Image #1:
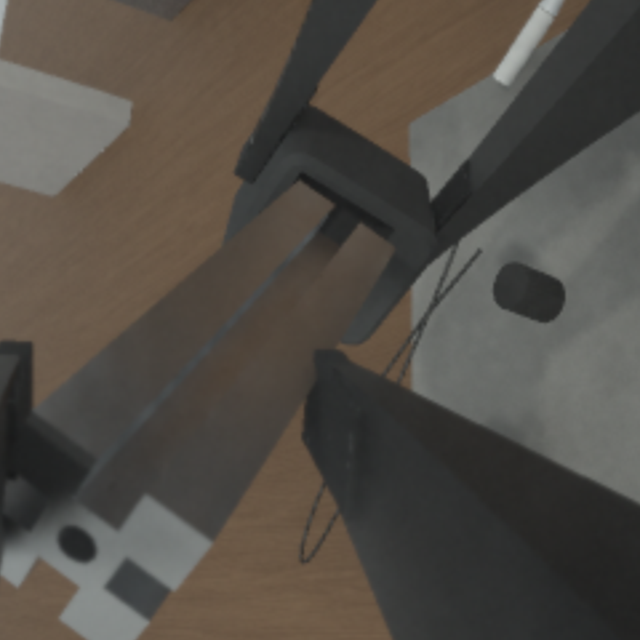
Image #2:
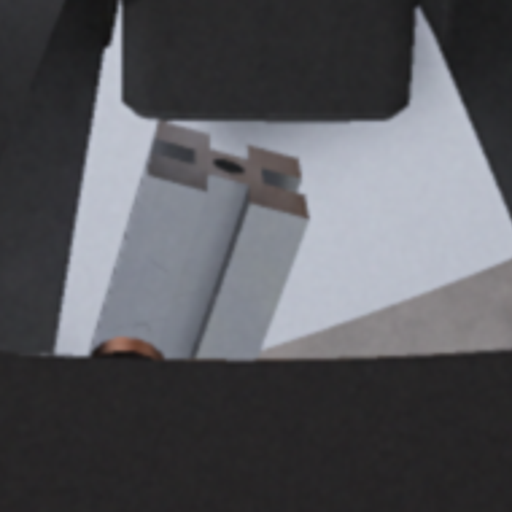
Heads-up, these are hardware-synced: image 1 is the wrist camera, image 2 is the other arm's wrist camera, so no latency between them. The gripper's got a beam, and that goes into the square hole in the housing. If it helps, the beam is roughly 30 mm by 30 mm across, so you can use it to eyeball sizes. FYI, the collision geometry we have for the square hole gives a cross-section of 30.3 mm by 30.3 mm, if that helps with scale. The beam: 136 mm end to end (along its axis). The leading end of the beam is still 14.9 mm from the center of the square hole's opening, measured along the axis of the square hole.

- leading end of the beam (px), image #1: (317, 259)
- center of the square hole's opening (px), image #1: (318, 242)
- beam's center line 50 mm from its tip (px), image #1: (260, 327)
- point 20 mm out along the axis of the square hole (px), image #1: (316, 276)
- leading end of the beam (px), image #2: (228, 166)
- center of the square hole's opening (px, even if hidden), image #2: (236, 89)
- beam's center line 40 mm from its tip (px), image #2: (171, 337)
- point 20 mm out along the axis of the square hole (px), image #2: (233, 185)
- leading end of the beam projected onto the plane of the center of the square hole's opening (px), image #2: (230, 93)
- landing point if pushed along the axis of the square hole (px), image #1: (319, 234)
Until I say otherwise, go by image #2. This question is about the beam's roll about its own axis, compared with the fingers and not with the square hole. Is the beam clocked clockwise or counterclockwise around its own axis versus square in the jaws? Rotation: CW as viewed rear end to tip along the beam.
clockwise
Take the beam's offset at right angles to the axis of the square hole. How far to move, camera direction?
2 mm away from the camera.
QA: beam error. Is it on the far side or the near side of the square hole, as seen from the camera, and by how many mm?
Near side, 2 mm
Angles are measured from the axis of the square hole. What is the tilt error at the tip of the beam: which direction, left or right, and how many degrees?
Right, 15°
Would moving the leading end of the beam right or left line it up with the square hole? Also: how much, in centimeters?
right, 0.1 cm
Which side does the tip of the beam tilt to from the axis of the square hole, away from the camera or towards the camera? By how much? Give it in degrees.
away, 2 degrees
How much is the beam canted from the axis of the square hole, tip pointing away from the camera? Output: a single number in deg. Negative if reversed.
2
